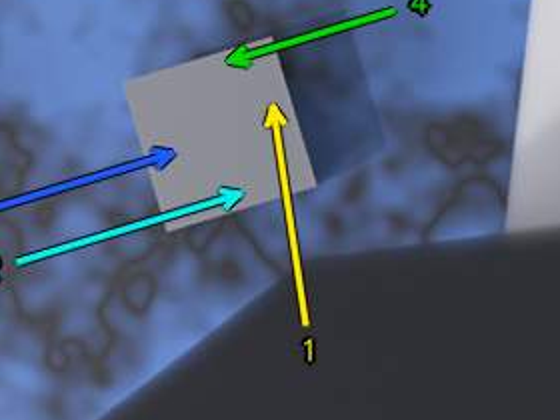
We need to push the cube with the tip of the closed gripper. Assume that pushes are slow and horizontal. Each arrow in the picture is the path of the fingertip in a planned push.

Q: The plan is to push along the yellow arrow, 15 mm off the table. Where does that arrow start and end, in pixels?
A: From [305, 323] to [273, 107]

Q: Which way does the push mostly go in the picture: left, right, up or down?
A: up

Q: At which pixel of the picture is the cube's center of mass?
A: [223, 135]

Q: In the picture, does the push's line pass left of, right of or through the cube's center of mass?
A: Right of it

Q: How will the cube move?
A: It slides, and turns counterclockwise by about 55° (seen from above).
